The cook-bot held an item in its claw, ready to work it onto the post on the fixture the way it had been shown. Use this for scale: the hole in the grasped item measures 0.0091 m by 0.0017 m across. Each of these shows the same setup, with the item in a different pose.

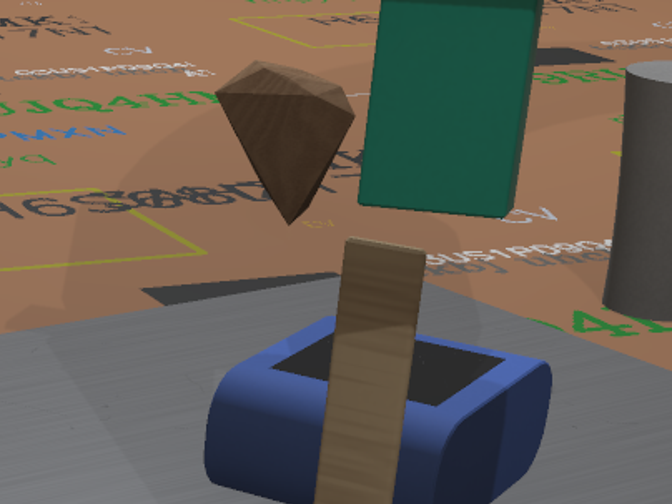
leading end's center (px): [434, 207]
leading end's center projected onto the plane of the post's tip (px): [426, 265]

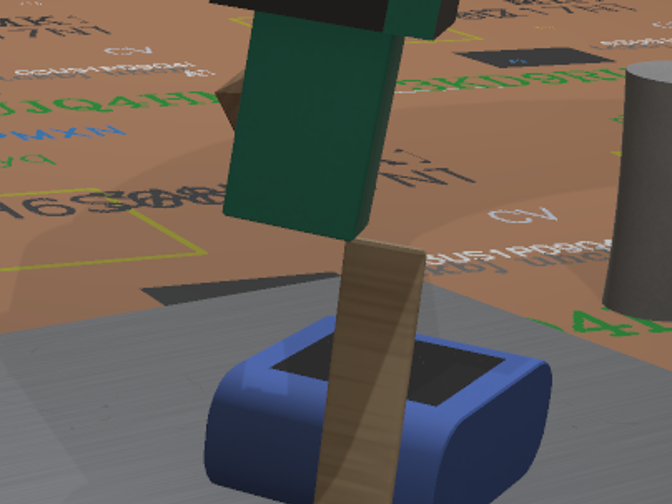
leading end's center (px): [294, 220]
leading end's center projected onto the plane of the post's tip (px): [293, 227]

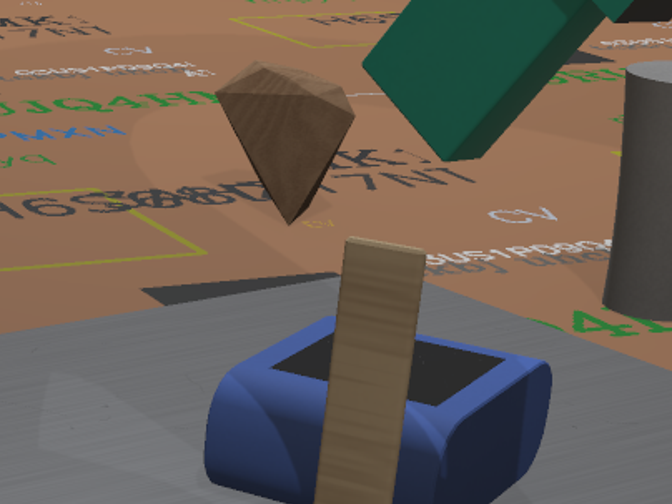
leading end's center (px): [419, 112]
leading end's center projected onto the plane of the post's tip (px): [402, 238]

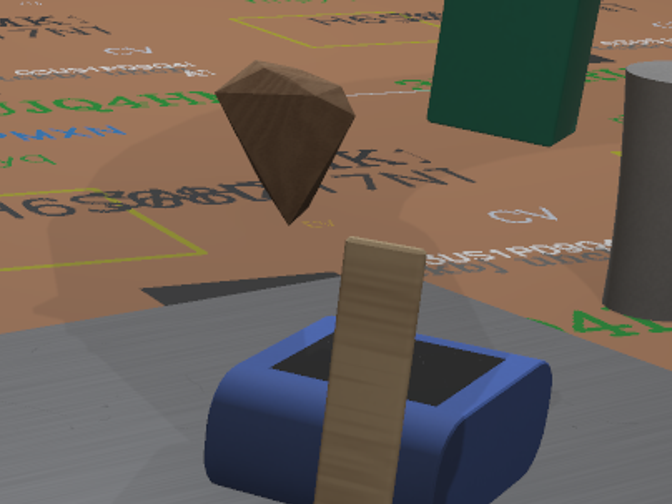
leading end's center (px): [499, 127]
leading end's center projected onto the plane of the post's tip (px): [486, 213]

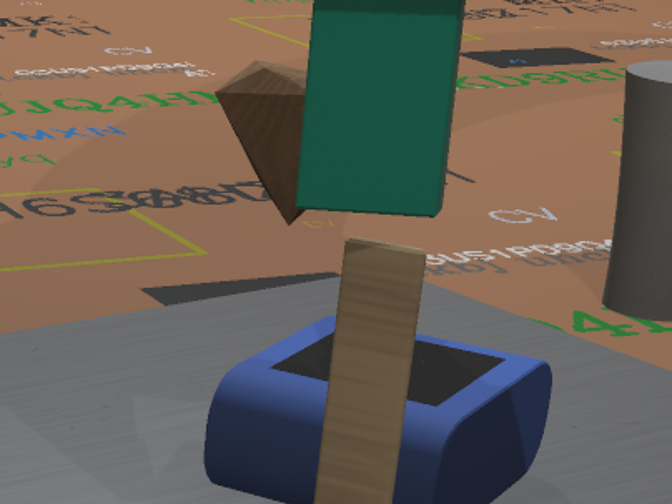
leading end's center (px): [368, 209]
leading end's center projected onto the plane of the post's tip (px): [364, 240]

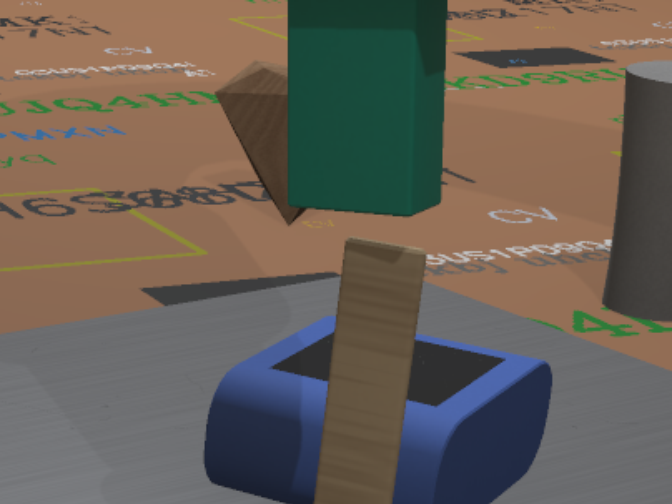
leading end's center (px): [363, 205]
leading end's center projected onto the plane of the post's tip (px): [359, 238]

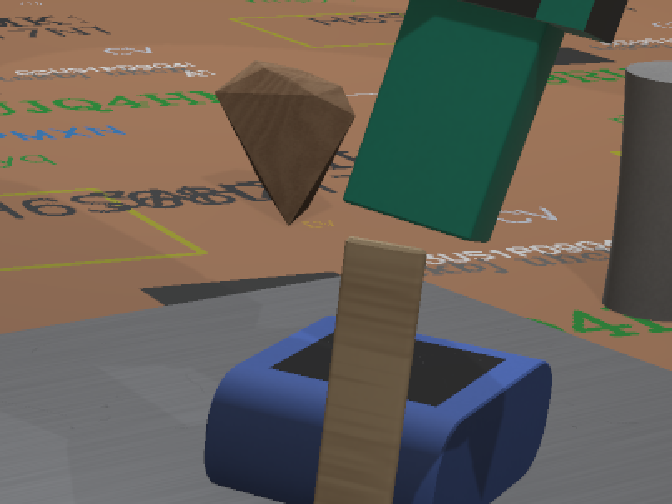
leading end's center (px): [414, 222]
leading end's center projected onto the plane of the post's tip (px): [411, 243]
